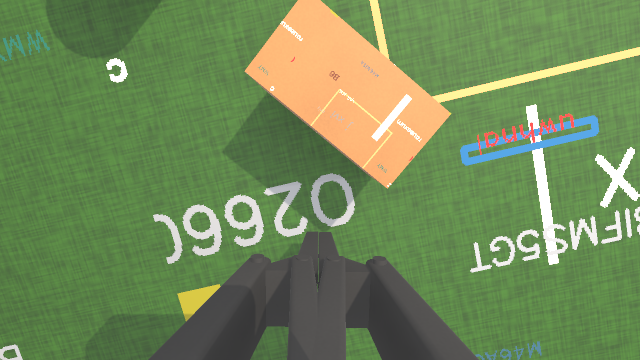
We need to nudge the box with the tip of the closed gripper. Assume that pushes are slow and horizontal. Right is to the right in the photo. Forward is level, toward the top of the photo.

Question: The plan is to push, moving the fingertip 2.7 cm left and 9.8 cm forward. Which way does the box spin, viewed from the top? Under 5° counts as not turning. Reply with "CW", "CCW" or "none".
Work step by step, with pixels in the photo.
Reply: The push goes from [318, 251] to [255, 30].
In the photo, it goes mostly up.
The center of mass is at [343, 101].
The push's line passes left of the center of mass.
Pushing up, left of the center of mass, turns it clockwise.
Answer: CW
